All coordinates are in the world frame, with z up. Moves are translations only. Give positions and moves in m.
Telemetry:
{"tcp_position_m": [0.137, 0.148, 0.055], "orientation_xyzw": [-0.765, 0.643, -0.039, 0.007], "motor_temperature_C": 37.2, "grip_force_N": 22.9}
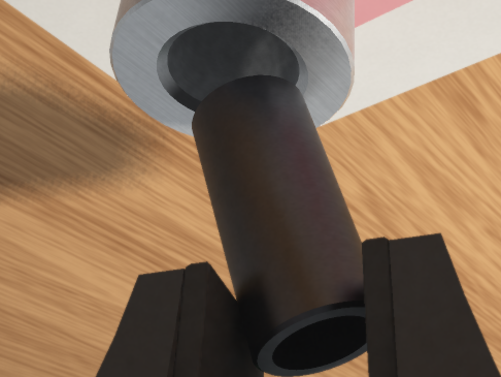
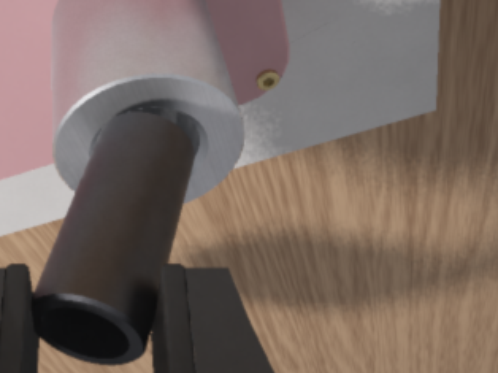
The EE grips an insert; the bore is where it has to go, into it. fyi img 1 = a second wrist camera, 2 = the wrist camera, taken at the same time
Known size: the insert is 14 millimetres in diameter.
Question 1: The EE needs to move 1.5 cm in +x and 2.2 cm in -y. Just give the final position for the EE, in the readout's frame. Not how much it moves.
[0.152, 0.126, 0.055]
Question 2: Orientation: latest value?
[-0.765, 0.643, -0.039, 0.007]
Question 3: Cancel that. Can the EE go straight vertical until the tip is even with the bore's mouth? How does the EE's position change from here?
[0.000, 0.000, -0.004]
